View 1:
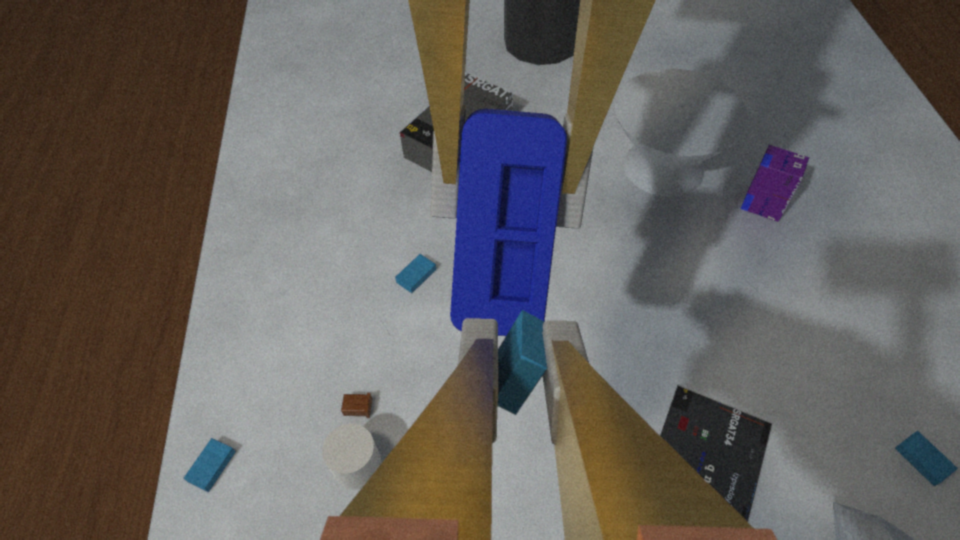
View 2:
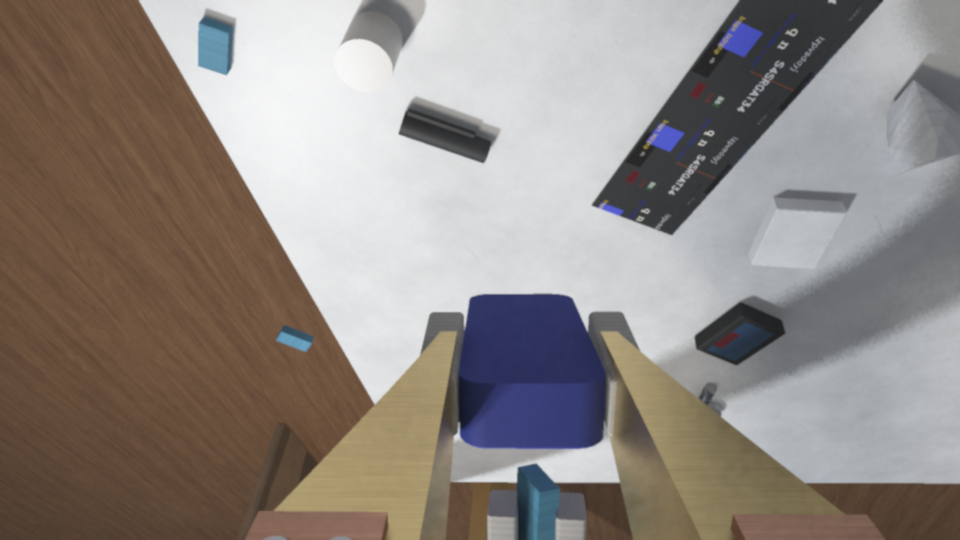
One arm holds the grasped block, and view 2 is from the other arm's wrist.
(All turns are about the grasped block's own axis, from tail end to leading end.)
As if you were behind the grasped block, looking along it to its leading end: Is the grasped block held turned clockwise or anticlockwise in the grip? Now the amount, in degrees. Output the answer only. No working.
clockwise, 27.6 degrees
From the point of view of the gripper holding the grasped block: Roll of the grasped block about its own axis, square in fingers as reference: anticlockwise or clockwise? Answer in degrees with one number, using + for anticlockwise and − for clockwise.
-27.6
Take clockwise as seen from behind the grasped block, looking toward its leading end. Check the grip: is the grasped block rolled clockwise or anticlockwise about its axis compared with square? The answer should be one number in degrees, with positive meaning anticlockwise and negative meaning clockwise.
-27.6
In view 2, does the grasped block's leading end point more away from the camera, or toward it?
toward
